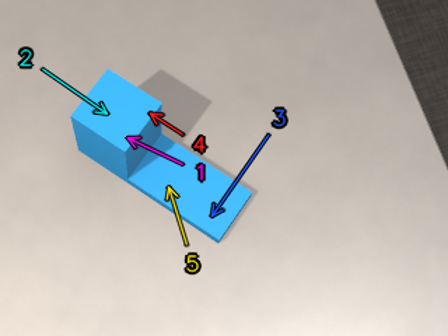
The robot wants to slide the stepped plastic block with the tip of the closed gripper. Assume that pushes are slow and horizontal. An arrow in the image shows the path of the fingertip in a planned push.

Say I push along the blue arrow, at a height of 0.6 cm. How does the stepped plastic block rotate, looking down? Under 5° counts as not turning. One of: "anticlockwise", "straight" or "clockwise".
clockwise
